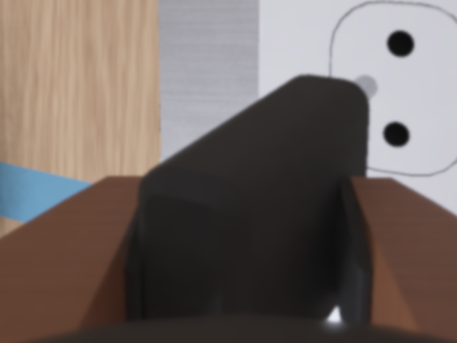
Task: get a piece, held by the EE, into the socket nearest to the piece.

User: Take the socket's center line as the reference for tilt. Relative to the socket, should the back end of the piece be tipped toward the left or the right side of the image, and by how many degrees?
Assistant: Toward the right side, 3.7 degrees

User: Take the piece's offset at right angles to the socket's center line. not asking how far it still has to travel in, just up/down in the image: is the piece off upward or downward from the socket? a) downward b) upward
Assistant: a

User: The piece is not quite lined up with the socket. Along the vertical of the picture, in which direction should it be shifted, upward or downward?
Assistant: Upward

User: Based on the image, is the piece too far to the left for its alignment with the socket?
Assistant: Yes

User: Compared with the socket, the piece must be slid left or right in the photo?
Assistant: Right

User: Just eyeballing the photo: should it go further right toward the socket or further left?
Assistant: It should go further right.
